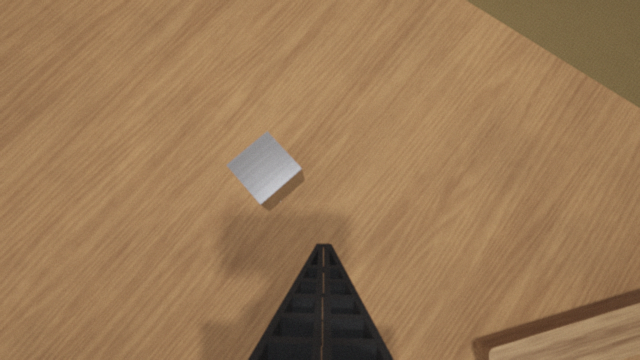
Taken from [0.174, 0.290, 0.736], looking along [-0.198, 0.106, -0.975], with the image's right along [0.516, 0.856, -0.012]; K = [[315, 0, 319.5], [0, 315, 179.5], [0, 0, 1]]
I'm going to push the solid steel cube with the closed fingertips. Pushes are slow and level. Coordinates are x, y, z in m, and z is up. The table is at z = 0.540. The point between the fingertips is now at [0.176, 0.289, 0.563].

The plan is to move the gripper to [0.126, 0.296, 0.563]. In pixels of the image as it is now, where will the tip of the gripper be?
[288, 172]

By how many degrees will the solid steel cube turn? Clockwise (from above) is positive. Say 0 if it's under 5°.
-28

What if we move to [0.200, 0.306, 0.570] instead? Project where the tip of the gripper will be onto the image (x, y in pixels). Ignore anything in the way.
[378, 281]

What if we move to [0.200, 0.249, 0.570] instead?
[280, 345]

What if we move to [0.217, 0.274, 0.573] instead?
[341, 350]

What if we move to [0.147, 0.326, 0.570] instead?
[354, 173]

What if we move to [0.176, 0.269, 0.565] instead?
[290, 278]

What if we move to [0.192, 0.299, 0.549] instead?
[353, 271]
